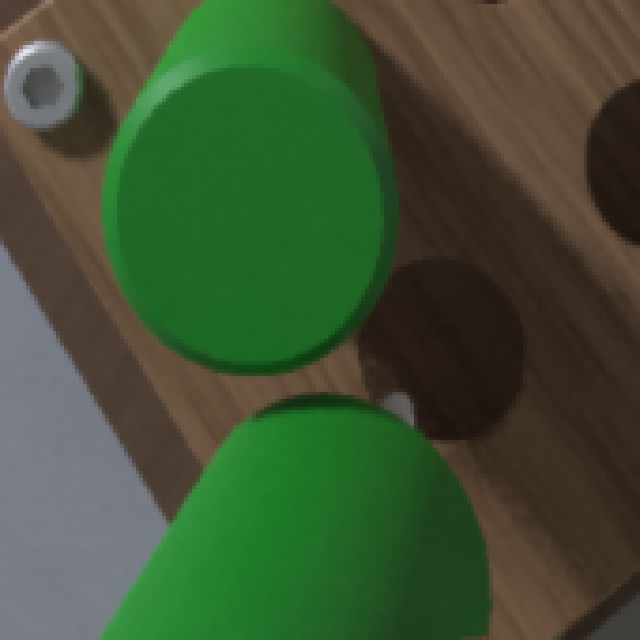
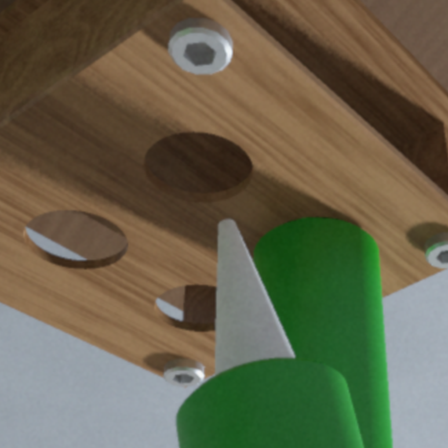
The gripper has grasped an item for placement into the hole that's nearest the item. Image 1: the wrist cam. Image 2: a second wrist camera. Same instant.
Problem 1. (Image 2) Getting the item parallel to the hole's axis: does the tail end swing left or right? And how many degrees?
Left, 11°
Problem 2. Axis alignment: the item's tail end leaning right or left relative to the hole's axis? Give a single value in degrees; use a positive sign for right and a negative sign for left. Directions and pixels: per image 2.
11
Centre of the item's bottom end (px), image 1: [399, 408]
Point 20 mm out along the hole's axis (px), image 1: [465, 456]
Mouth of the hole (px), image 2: [199, 168]
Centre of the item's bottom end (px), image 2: [226, 224]
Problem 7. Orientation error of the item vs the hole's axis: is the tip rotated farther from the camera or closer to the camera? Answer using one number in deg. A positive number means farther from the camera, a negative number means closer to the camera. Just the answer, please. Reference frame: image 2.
2
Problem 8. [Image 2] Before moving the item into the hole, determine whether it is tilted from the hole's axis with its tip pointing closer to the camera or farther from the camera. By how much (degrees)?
Farther, 2°
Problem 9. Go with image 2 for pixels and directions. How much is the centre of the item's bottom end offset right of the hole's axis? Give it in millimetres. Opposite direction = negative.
3.8
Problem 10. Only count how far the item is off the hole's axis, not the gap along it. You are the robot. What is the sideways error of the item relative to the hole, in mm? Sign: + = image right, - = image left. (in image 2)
+3.8 mm
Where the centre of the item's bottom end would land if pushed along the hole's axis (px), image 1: [393, 361]
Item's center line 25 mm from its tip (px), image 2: [263, 406]
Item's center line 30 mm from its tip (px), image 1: [321, 611]
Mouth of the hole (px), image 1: [442, 352]
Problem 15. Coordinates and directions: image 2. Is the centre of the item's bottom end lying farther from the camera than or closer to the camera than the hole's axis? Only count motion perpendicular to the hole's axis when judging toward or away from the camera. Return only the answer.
Closer
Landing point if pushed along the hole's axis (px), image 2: [229, 163]
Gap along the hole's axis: 9.7 mm
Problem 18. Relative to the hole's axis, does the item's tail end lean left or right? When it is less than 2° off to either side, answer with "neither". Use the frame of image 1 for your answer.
Left
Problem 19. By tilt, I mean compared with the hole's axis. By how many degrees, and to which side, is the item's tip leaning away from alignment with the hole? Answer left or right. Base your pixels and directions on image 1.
11 degrees, right
